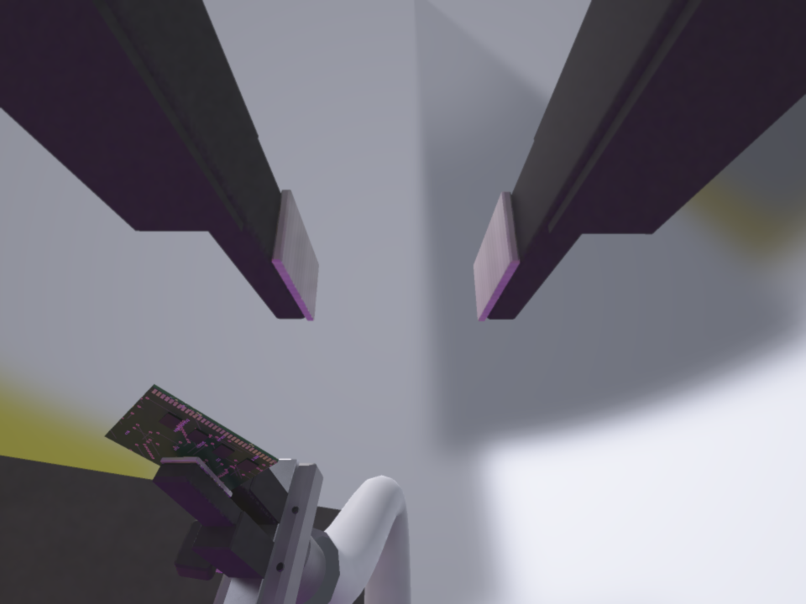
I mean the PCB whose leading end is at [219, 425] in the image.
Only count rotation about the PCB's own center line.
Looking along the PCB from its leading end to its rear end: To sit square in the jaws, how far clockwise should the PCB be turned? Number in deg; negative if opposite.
-5
